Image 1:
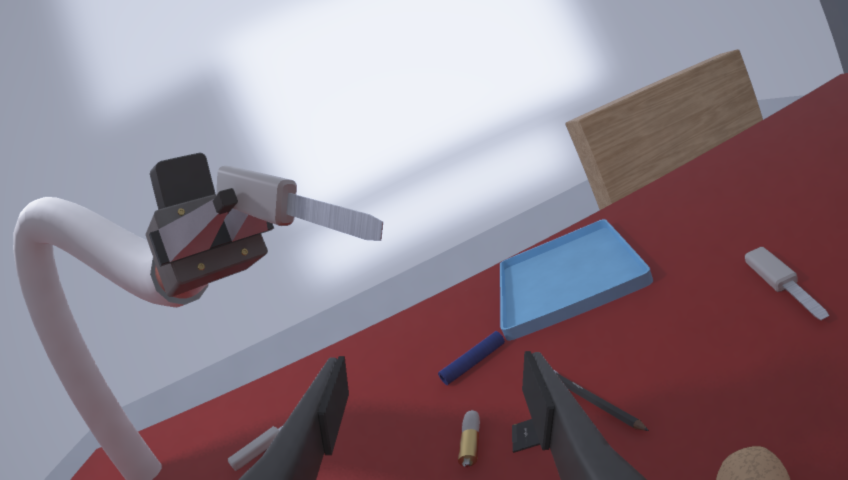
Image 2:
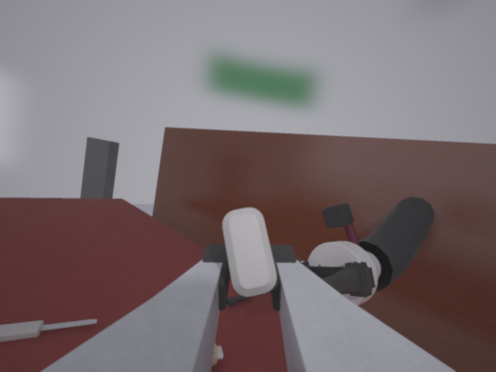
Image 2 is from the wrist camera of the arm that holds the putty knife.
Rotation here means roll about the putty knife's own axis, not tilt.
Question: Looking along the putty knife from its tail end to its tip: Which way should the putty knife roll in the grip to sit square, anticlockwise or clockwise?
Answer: clockwise
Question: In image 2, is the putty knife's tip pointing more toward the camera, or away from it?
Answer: away
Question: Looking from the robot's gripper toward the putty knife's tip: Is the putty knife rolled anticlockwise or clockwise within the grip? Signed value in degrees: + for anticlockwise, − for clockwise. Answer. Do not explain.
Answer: 12
